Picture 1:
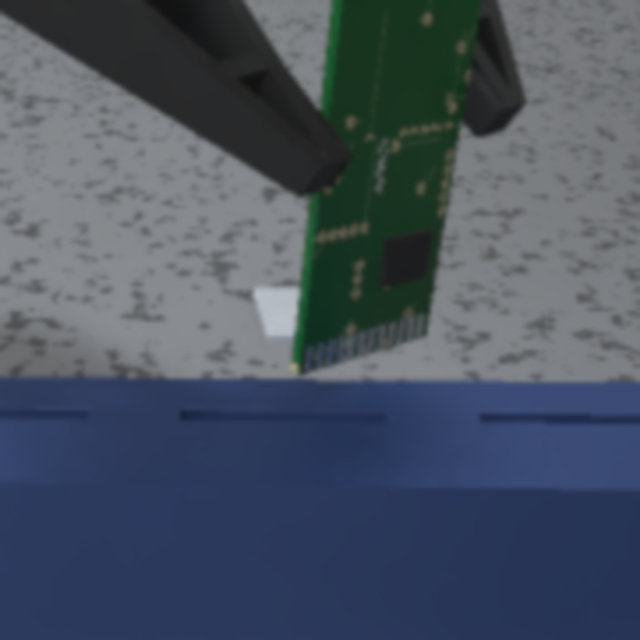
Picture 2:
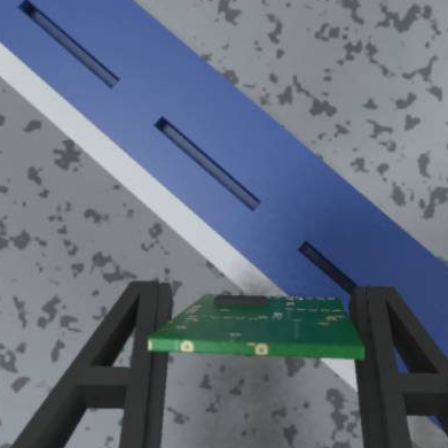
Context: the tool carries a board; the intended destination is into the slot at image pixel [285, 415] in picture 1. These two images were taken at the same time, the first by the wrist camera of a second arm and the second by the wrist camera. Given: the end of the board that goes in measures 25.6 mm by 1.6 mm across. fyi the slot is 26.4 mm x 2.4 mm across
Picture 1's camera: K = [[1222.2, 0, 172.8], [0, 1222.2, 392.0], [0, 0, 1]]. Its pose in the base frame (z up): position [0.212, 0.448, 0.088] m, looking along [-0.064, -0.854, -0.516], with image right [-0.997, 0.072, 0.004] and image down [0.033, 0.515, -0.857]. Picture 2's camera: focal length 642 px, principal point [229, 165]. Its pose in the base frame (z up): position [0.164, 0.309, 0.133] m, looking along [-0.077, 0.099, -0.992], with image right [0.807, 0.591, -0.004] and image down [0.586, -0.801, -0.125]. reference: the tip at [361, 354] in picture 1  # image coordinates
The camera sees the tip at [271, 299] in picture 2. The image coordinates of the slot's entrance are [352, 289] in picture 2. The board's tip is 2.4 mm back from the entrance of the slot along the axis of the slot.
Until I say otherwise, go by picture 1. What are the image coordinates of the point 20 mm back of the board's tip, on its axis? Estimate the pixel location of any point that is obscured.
[380, 212]
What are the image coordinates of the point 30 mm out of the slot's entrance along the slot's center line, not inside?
[298, 195]
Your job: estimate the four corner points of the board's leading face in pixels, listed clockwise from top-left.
[289, 373], [418, 333], [426, 337], [298, 377]
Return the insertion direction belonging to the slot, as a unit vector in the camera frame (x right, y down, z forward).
[0.00, 0.86, 0.52]
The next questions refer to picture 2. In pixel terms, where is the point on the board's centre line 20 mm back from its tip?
[266, 314]
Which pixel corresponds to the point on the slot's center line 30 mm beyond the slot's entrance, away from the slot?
[390, 302]
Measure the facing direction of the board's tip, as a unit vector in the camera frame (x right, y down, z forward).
[0.11, 0.09, 0.99]
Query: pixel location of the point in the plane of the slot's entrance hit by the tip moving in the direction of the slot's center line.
[271, 298]
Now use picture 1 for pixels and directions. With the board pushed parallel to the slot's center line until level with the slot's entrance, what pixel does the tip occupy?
[359, 369]
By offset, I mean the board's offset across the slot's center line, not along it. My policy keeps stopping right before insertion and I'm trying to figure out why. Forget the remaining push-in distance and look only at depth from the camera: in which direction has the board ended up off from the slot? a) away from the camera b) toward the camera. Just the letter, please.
a
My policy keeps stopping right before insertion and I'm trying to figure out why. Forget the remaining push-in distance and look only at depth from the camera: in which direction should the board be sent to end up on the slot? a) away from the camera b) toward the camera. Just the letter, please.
b
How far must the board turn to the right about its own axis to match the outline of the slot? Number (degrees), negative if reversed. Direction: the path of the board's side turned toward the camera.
-40
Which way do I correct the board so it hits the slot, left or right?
left
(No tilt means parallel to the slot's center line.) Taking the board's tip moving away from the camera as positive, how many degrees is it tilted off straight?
-6°
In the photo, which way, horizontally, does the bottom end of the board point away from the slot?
Left
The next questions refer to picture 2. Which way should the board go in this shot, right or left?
It should go right.
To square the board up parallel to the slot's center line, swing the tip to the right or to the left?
Left
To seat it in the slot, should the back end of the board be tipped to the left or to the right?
right
